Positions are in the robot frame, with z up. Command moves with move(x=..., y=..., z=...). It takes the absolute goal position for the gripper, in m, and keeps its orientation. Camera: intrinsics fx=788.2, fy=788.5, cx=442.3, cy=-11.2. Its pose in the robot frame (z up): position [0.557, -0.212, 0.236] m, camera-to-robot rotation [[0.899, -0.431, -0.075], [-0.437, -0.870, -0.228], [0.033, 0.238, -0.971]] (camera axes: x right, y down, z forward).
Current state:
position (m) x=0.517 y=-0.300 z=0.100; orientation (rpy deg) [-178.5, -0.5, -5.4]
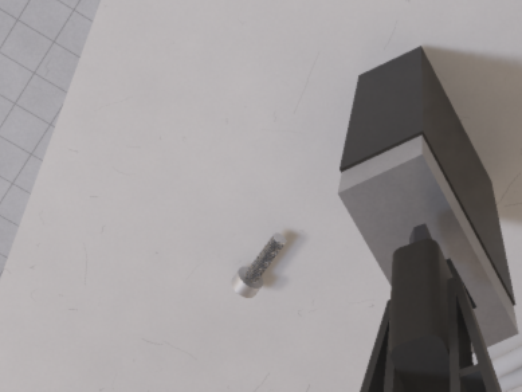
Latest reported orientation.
[-178.5, -0.5, -5.4]
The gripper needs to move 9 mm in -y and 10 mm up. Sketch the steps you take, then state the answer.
Now at x=0.517 y=-0.300 z=0.100
Move by x=0.000 y=-0.009 z=0.010
x: 0.517 + 0.000 = 0.517
y: -0.300 - 0.009 = -0.309
z: 0.100 + 0.010 = 0.110
Answer: move(x=0.517, y=-0.309, z=0.110)
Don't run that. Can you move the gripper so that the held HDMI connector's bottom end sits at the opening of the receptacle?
move(x=0.516, y=-0.315, z=0.092)
